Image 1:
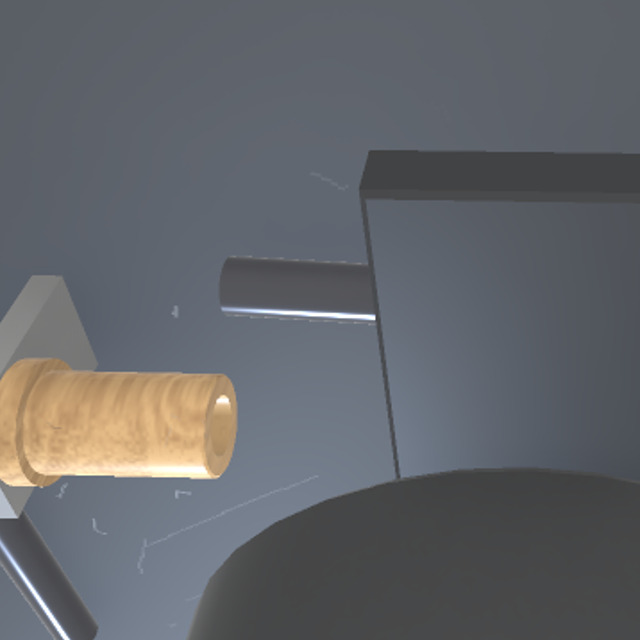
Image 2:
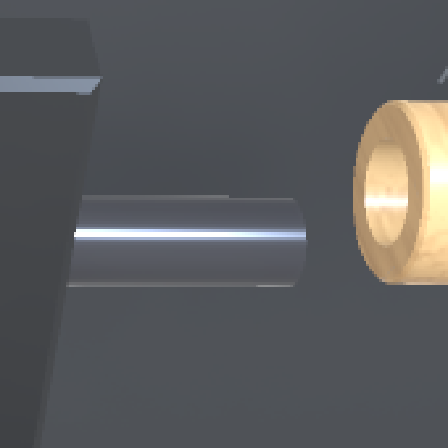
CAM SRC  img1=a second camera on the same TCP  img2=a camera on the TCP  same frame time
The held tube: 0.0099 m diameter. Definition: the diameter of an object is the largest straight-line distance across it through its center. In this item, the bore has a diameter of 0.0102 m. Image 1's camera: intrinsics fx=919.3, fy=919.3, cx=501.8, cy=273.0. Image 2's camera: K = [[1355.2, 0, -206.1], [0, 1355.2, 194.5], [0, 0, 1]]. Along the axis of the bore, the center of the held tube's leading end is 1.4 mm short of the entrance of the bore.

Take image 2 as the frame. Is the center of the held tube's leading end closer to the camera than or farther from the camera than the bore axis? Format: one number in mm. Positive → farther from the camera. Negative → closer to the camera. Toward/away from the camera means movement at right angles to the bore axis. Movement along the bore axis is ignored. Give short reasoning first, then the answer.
Image 2: tip at (289, 242), bore at (385, 191)
Image 1: tip at (229, 285), bore at (221, 425)
Let g be the gap along the axis, d the offset away from image 2's camera, and s the offset downward in image 2
s ≈ 5.3 mm
In image 2 it looks 9.7 mm out along the axis: 0.93 g + 0.37 d - 0.01 s = 9.7
In image 1 it looks -22.8 mm across the axis (down is positive): -1.0 d = -22.8
Solving: g = 1.4 mm, d = 22.8 mm
Final answer: 22.8

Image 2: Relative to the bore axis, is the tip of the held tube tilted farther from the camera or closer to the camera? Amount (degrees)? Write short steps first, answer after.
Tip at (289, 242)
10 mm back along its center line: (198, 241)
If it were straight, that would be at (197, 240)
The difference has a component of 1.0 px closer to the camera
At about 2.4 px/mm, that's 1.0 / 2.4 = 0.4 mm
Its rear end leans asin(0.4 / 10) = 2° that way, so its tip points farther from the camera
Final answer: 2° farther
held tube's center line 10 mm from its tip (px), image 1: (289, 289)
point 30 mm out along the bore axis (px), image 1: (401, 429)
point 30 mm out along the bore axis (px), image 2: (63, 186)
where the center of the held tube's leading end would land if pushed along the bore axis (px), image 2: (302, 242)
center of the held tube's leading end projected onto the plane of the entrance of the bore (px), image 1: (221, 285)
